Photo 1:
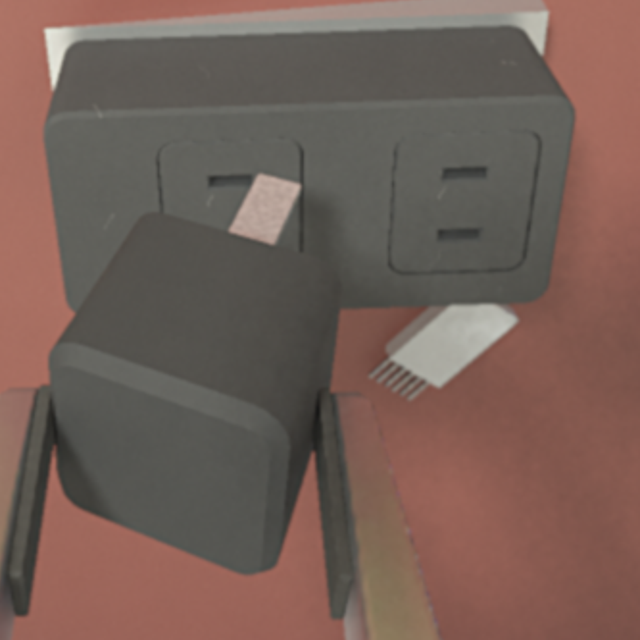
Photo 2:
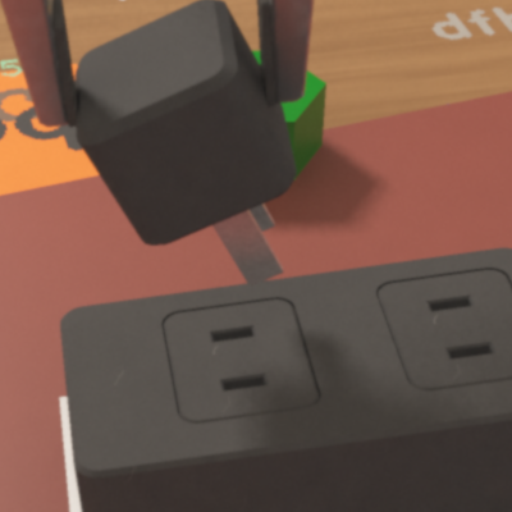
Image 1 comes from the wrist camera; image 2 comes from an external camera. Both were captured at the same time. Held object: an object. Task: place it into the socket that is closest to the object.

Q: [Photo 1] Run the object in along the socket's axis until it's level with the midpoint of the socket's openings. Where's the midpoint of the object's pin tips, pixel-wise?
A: [272, 161]
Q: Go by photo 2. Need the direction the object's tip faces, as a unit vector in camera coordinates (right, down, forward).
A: [0.46, 0.73, 0.50]
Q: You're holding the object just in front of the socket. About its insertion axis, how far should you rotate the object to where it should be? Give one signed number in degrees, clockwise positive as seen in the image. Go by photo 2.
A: -4°
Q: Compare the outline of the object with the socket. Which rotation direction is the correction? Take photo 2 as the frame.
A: Counterclockwise
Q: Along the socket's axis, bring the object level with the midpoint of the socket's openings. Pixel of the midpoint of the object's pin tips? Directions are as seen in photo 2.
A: [267, 314]
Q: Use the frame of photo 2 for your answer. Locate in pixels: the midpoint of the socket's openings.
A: [238, 357]
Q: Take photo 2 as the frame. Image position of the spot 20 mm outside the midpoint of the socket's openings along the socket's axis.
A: [230, 264]
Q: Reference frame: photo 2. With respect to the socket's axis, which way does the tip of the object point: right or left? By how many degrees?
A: right, 21°
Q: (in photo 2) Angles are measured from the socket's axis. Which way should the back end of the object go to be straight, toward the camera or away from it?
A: Away from the camera, by 2°.
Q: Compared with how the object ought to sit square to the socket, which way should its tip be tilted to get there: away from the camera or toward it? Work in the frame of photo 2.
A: Toward it
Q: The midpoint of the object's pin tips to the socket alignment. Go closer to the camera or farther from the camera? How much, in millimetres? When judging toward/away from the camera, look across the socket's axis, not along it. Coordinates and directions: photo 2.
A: closer, 11.0 mm
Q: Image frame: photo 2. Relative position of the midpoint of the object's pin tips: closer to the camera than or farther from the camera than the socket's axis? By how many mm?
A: farther, 11.0 mm
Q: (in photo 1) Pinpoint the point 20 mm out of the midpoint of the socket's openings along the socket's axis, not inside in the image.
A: [235, 304]
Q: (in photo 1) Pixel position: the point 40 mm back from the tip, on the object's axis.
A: [171, 443]
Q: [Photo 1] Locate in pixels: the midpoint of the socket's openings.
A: [232, 213]
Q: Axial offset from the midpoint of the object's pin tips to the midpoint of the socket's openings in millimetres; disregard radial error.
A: 13.1 mm
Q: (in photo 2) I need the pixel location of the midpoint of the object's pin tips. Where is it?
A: [262, 254]
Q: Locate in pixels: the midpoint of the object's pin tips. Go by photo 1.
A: [277, 215]
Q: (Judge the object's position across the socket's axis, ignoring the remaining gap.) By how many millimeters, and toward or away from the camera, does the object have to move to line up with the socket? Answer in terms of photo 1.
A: 10.1 mm away from the camera.
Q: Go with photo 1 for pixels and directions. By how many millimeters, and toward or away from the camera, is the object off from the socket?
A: 10.1 mm toward the camera.
